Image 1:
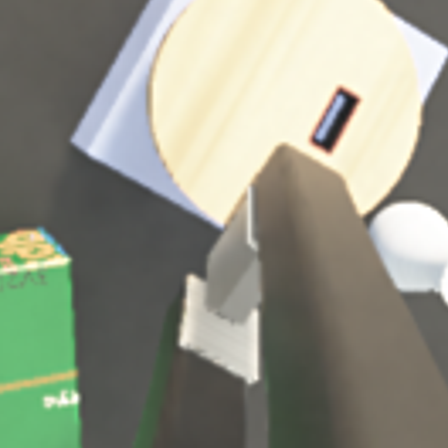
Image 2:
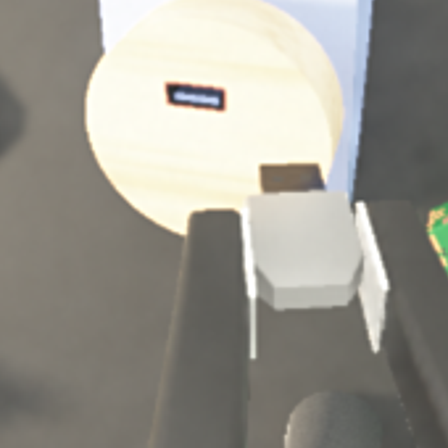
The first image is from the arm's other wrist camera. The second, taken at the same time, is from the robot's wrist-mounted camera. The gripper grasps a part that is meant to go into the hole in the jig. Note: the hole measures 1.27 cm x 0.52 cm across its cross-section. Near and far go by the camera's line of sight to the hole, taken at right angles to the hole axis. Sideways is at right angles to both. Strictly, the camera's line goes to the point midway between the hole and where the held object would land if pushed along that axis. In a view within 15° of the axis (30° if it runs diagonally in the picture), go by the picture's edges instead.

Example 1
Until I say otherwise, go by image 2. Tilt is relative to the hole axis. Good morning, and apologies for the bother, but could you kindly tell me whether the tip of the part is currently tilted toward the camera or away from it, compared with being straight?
Away
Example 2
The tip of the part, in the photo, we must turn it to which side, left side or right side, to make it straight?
right
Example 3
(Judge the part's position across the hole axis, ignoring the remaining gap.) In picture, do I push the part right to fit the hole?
No
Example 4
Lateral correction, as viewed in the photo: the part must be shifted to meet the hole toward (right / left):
Left
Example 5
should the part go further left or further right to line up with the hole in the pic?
further left
